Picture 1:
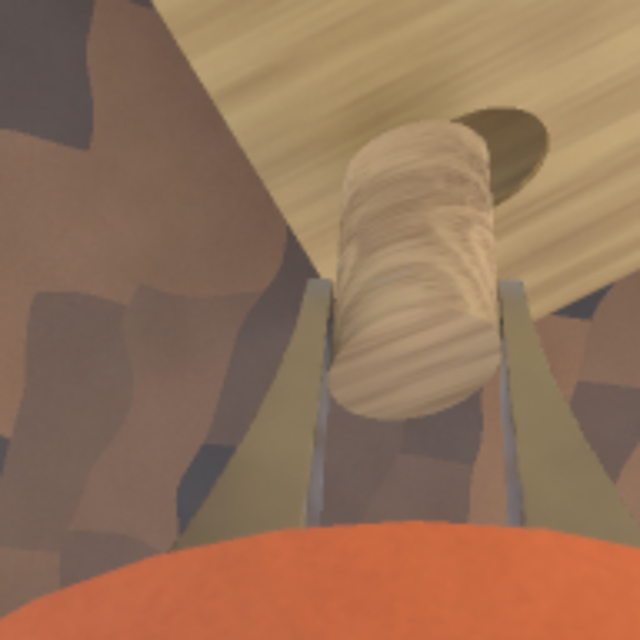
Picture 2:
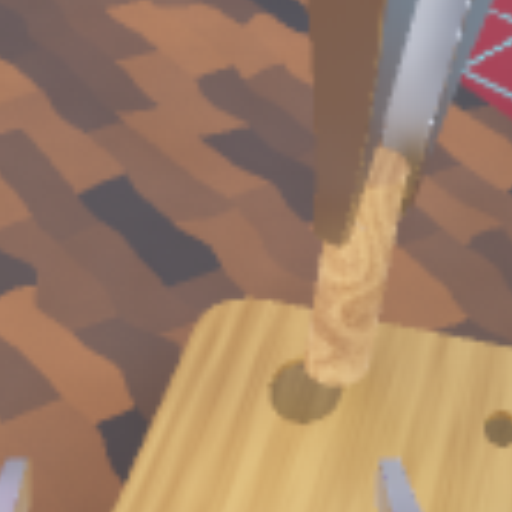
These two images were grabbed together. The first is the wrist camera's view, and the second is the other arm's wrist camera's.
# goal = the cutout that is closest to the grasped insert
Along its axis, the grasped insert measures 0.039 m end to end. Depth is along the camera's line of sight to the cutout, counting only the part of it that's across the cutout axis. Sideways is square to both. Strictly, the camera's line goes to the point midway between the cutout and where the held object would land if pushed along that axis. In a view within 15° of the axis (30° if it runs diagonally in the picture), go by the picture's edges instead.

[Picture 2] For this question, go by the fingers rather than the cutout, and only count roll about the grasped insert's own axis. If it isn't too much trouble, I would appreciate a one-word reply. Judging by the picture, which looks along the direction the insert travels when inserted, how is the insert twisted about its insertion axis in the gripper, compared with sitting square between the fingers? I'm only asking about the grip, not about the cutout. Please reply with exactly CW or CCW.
CCW
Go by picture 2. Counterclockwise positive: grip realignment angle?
-24°
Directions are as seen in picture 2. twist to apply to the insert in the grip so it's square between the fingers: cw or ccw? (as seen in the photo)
cw
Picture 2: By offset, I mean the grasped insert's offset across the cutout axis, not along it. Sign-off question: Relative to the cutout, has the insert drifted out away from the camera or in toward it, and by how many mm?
Out away from the camera, 6 mm
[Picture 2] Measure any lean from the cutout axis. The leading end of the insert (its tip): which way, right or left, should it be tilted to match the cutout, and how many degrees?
Right, 3°
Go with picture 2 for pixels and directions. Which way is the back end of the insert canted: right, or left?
It's canted right.
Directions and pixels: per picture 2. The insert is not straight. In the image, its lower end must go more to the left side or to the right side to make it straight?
right
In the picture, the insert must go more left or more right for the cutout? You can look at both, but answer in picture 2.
More left
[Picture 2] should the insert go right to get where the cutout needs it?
no
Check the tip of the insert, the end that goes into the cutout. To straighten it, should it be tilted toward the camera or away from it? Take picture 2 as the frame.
Away from it
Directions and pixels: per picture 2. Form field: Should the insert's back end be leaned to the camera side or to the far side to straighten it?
The back end should be leaned 10° to the camera side.
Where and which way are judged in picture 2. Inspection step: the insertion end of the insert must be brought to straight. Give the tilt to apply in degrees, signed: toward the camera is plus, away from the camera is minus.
-10°
